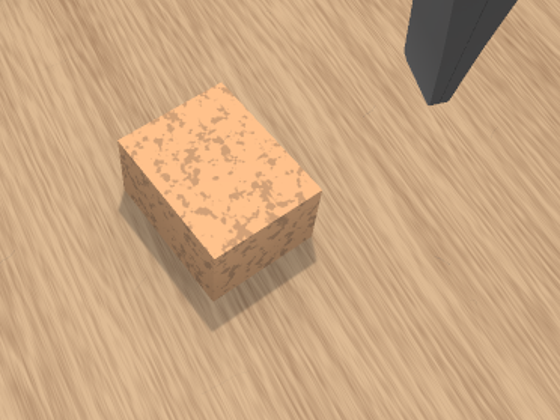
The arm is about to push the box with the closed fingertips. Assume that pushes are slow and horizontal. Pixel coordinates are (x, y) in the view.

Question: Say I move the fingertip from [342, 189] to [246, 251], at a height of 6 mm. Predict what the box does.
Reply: It slides, and turns clockwise by about 40° (seen from above).
